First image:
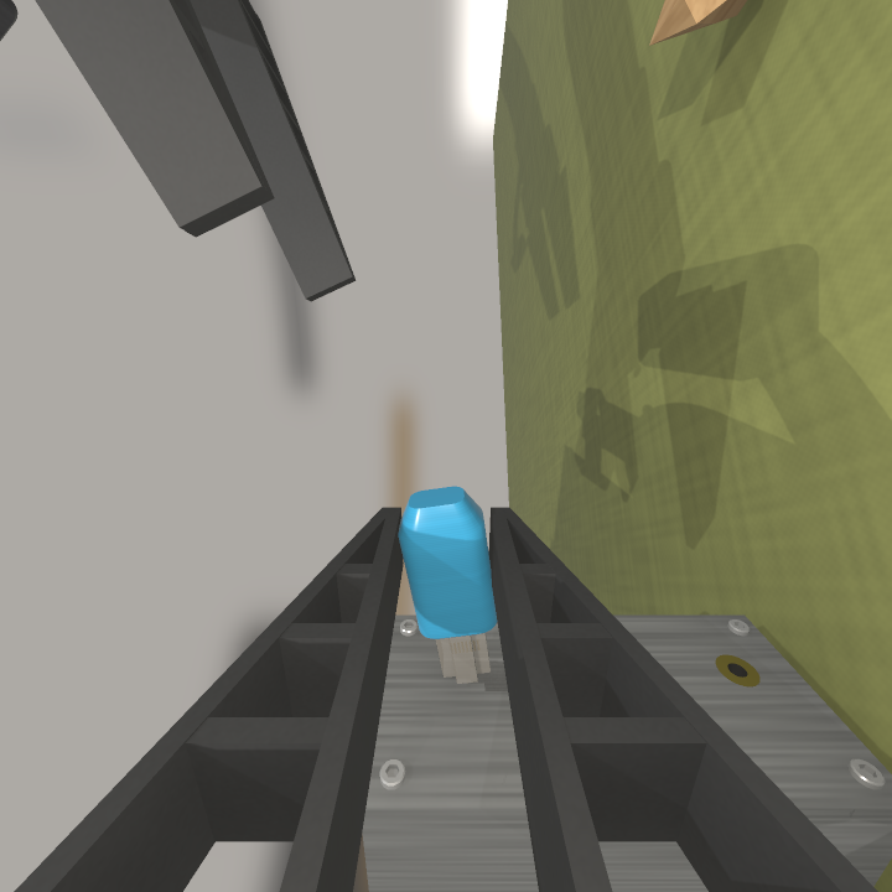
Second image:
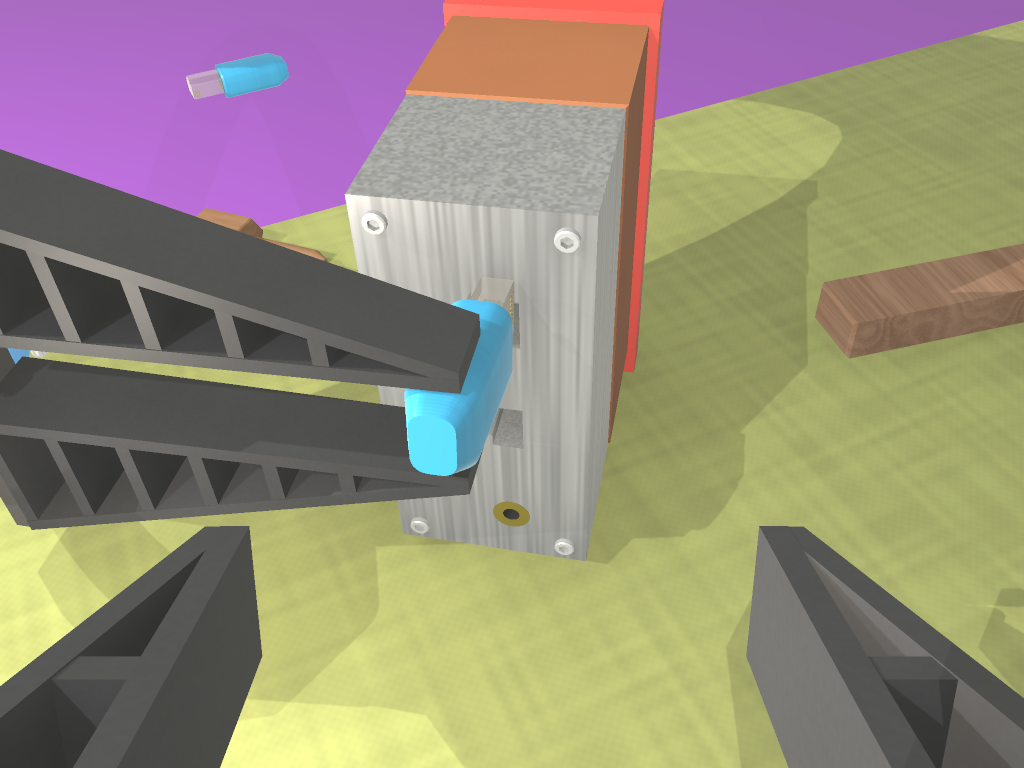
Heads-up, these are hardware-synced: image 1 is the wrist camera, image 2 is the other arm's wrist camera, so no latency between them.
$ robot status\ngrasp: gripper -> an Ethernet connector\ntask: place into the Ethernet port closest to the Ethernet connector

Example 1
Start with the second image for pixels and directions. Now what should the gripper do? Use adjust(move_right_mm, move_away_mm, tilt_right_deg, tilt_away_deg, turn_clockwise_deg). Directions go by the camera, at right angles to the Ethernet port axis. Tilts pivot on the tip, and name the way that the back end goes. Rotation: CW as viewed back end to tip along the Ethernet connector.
adjust(2.2, 6.7, 3, 8, 0)
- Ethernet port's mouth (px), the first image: [494, 670]
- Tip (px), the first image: [466, 664]
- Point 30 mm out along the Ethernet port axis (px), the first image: [499, 571]
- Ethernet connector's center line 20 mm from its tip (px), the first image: [455, 600]
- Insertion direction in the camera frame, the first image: [0.00, 0.94, 0.35]
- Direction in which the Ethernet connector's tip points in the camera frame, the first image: [0.15, 0.93, 0.35]
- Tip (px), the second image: [498, 303]
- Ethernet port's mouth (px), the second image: [502, 324]
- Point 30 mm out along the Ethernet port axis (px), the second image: [467, 425]
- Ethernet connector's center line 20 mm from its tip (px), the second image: [473, 356]
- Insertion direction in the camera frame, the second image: [0.21, -0.67, 0.71]
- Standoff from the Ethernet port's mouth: 2 mm
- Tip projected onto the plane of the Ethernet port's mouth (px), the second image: [500, 297]
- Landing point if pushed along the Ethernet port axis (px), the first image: [466, 670]
